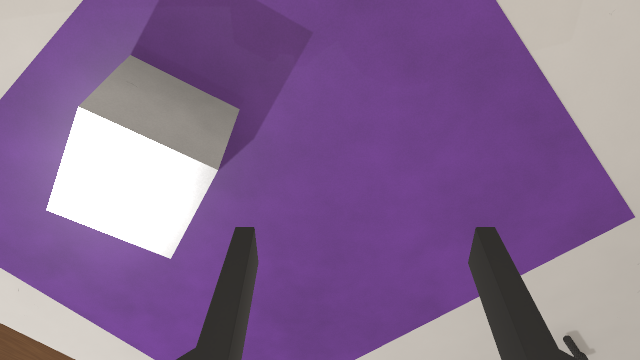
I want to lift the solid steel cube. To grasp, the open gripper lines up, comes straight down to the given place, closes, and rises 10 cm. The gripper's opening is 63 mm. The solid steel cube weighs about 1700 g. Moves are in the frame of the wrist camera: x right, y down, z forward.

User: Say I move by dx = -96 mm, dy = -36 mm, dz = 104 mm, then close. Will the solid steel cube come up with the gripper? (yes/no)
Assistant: no

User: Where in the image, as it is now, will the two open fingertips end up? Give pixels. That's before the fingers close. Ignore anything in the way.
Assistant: (96, 148) and (219, 147)

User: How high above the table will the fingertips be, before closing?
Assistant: 21 mm
